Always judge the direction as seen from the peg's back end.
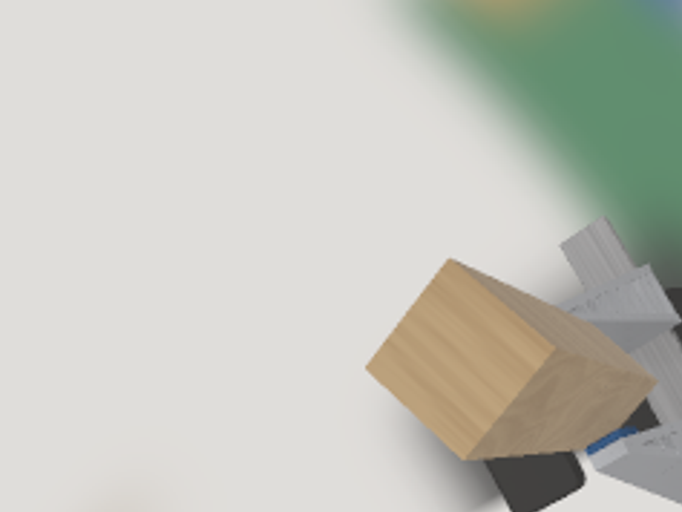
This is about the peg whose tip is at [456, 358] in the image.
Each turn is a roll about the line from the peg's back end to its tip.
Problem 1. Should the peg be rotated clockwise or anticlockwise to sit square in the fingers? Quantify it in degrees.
Anticlockwise, 20°
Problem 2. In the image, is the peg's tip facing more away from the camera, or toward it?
Toward
